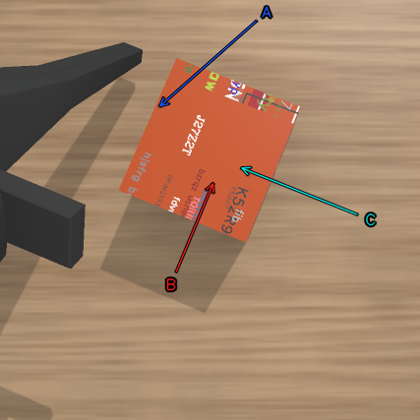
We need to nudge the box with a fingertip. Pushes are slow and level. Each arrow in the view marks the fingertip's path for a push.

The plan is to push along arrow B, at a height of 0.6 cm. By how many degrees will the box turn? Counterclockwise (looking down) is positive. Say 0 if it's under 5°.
0
